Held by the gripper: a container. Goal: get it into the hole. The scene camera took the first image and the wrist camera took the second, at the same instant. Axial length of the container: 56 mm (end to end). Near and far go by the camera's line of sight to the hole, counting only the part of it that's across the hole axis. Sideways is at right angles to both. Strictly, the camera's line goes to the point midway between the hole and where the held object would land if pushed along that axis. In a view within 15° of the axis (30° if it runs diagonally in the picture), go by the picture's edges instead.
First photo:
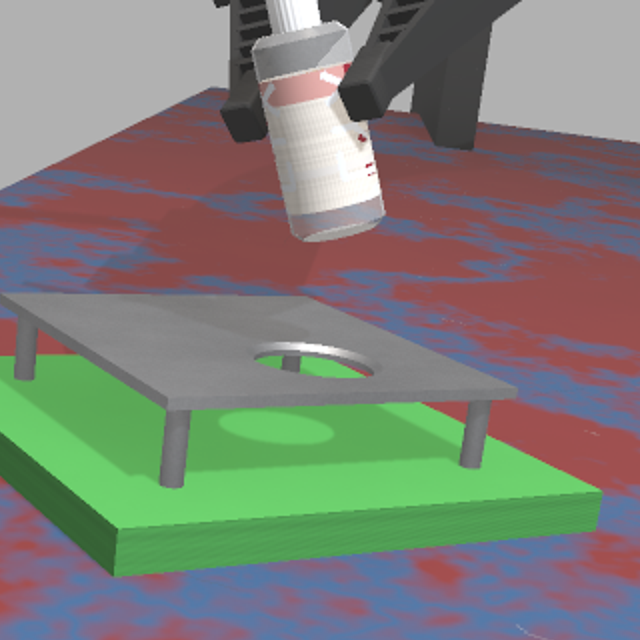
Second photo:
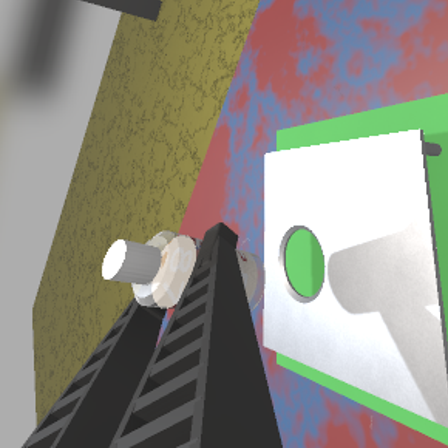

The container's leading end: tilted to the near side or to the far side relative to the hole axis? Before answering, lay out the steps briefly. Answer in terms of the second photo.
If it were straight, the container would be seen about 57° from end-on
It's seen about 44° from end-on
Its back end leans 57 - 44 = 13° to the near side, so its leading end points to the far side
=> far side
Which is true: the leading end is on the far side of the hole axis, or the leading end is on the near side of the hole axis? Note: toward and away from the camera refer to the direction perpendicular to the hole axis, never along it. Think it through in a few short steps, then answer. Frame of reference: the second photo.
The second photo: leading end at (248, 283), hole at (300, 262)
The first photo: leading end at (340, 232), hole at (314, 359)
Let g be the gap along the axis, d the offset away from the second photo's camera, and s the offset downward in the second photo
s ≈ 3.9 mm
In the second photo it looks 20.7 mm out along the axis: 0.76 g + 0.65 d - 0.01 s = 20.7
In the first photo it looks 28.3 mm out along the axis: 0.98 g - 0.15 d + 0.16 s = 28.3
Solving: g = 28.1 mm, d = -0.9 mm
=> near side
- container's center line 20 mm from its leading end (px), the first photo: (320, 141)
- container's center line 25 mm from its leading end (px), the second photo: (197, 274)
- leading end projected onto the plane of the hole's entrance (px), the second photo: (303, 272)
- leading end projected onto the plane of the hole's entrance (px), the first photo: (323, 357)
